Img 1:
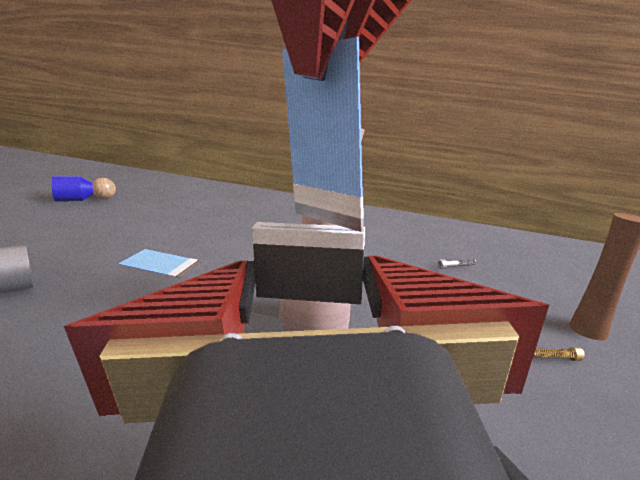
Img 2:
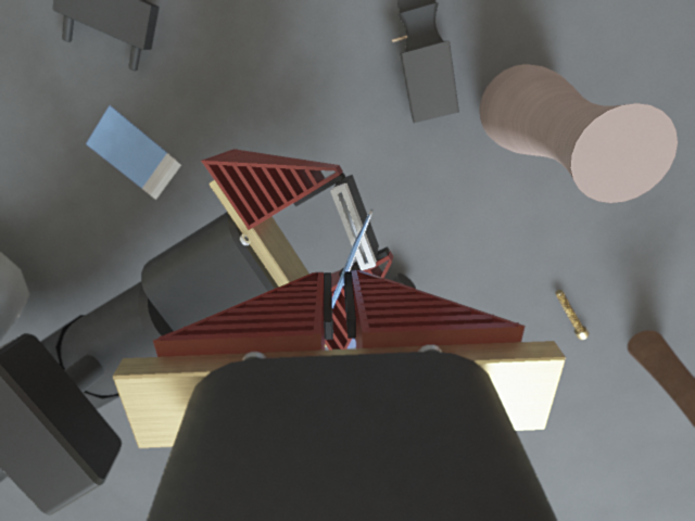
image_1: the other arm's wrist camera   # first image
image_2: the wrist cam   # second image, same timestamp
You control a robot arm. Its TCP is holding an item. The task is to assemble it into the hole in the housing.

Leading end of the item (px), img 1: (326, 221)
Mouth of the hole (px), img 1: (308, 227)
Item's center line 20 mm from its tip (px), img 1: (323, 155)
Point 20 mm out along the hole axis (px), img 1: (308, 162)
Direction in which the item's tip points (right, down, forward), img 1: [0.06, 0.93, 0.36]
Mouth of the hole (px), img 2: (353, 229)
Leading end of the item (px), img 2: (358, 243)
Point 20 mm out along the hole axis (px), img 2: (346, 246)
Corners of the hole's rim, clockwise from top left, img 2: (337, 194), (341, 192), (368, 262), (364, 264)
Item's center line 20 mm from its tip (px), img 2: (351, 259)
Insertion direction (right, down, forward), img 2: [0.13, -0.36, 0.92]
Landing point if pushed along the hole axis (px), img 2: (359, 241)
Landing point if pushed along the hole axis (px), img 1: (326, 228)
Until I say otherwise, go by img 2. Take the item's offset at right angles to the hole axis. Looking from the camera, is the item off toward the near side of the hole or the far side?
Far side
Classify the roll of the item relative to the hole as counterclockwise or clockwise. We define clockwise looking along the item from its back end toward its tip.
Clockwise
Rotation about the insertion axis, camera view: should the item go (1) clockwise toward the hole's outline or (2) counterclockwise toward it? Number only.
2
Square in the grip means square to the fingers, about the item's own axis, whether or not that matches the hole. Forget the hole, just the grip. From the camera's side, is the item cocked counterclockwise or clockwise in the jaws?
clockwise
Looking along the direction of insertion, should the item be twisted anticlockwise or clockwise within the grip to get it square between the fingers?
anticlockwise
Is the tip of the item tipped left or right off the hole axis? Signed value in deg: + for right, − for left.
2
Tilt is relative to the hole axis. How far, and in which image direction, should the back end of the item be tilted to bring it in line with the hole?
2° to the right
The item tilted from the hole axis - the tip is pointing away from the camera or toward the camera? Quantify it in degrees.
3° away
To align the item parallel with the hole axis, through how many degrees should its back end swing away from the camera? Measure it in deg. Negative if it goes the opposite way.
3
